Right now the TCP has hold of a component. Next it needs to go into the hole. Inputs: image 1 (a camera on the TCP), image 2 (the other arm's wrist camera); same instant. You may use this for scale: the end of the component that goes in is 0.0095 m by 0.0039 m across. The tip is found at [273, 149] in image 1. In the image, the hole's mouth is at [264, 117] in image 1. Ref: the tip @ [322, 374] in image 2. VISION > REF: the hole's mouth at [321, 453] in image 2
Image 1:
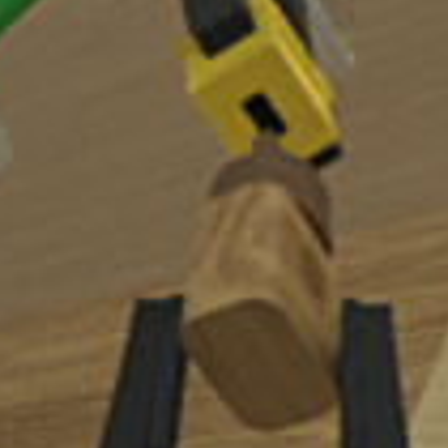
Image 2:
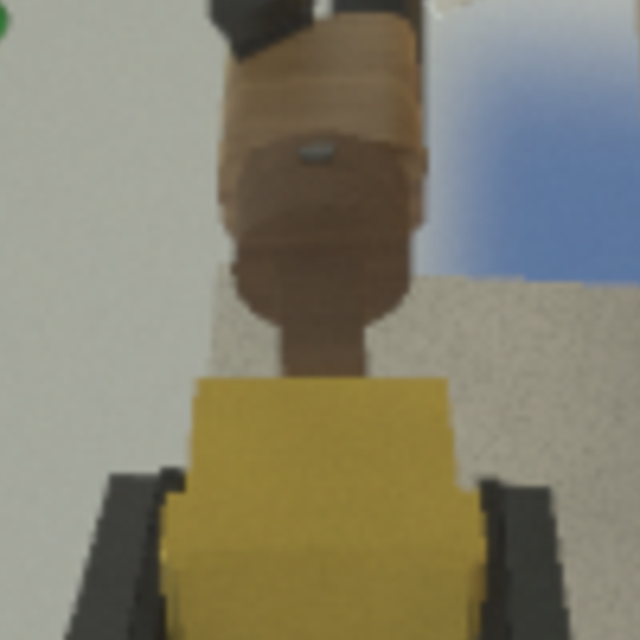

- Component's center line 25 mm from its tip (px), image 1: [268, 232]
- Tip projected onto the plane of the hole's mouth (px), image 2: [323, 454]
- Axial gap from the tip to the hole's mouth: 13.5 mm
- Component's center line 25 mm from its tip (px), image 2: [322, 222]
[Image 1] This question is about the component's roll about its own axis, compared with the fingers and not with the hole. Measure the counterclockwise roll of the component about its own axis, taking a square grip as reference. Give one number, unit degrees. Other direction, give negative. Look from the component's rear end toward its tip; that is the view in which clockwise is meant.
27
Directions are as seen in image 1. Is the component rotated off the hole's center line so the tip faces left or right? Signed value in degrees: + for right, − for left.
9
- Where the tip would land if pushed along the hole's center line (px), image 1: [266, 117]
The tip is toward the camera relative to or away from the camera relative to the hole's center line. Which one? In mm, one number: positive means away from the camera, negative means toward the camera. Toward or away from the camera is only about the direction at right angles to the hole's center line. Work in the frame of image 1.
0.2
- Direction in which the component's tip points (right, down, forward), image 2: [0.04, 0.69, -0.72]
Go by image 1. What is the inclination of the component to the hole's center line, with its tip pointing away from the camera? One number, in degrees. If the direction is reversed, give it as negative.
-3
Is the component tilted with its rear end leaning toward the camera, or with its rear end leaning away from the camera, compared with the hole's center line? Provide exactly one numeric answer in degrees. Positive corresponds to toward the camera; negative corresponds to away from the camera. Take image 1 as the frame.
-3
